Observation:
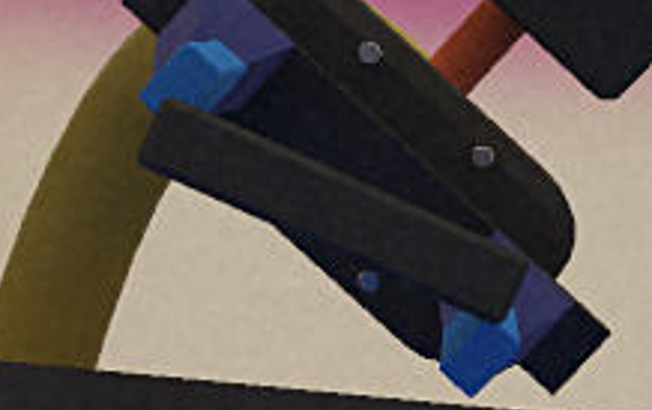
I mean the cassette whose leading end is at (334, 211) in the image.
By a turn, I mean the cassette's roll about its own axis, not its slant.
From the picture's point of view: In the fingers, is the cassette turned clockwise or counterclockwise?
Counterclockwise

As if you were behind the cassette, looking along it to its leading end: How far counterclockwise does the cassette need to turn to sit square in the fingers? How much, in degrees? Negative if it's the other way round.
18

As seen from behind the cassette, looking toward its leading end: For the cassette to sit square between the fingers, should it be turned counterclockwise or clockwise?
Counterclockwise
